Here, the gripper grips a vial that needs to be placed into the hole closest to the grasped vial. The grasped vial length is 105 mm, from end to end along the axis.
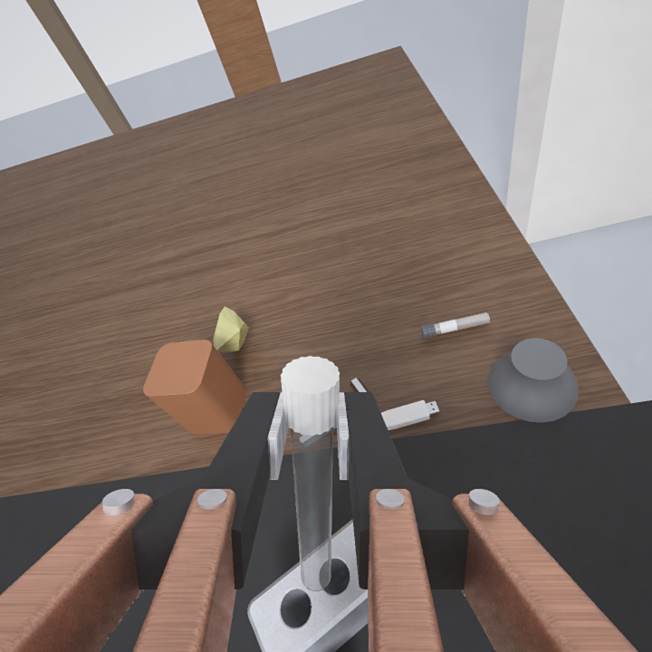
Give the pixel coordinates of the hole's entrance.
[334, 576]

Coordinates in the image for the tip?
[316, 575]

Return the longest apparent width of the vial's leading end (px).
29

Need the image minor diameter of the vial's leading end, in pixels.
27

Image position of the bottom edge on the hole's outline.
[334, 594]

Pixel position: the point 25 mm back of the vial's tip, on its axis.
[315, 542]

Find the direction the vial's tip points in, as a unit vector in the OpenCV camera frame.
[0.00, 0.83, 0.55]

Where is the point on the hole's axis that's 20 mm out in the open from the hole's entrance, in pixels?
[322, 568]

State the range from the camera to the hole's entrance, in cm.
20.5 cm

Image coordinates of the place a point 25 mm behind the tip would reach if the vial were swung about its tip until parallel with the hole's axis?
[297, 565]

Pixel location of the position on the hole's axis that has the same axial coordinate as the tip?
[324, 569]

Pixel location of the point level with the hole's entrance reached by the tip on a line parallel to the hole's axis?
[326, 582]

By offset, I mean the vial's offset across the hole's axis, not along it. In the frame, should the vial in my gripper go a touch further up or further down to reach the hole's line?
up

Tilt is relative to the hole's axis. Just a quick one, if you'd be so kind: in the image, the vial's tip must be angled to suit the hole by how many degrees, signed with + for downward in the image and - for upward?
-16.9°
